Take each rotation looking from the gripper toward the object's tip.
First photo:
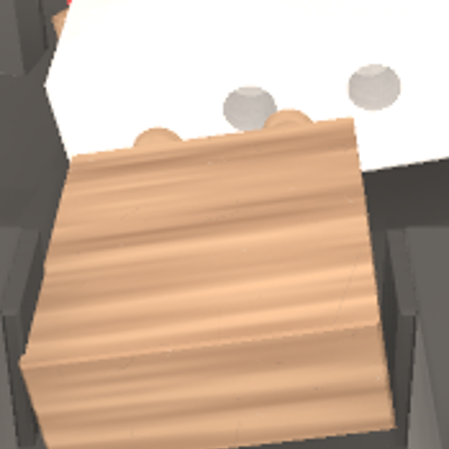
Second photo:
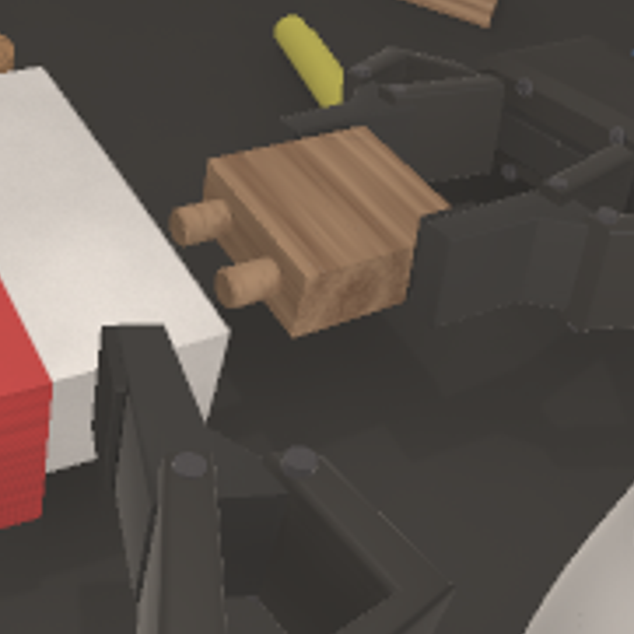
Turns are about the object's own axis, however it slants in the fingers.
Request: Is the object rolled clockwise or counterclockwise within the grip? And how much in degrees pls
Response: Counterclockwise, 9 deg
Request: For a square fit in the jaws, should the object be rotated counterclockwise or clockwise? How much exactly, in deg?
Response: Clockwise, 9 deg
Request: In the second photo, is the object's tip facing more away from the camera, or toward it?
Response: Toward
